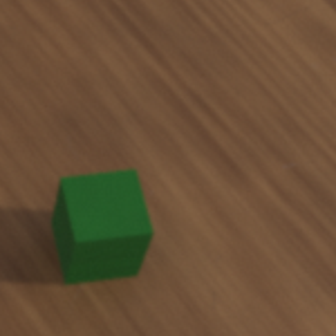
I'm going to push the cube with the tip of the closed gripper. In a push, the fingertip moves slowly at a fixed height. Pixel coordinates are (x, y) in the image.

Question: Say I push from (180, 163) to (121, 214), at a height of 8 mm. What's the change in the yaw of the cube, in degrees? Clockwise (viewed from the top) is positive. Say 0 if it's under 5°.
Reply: -18
